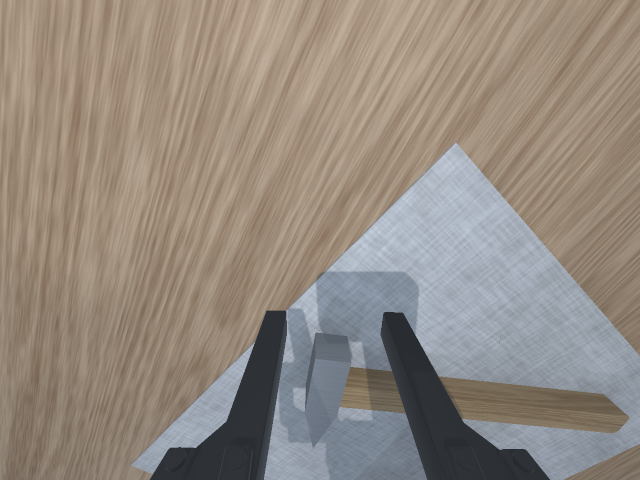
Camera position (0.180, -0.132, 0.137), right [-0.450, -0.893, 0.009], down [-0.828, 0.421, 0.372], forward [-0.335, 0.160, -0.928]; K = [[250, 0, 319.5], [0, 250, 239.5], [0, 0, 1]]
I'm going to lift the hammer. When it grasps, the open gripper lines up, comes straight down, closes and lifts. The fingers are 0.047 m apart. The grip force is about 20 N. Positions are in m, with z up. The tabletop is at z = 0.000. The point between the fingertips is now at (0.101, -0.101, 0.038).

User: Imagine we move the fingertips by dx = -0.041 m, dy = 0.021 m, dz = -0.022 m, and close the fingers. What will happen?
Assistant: It's held firmly, and lifts cleanly.

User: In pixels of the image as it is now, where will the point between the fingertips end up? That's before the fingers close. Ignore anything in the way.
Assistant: (330, 357)
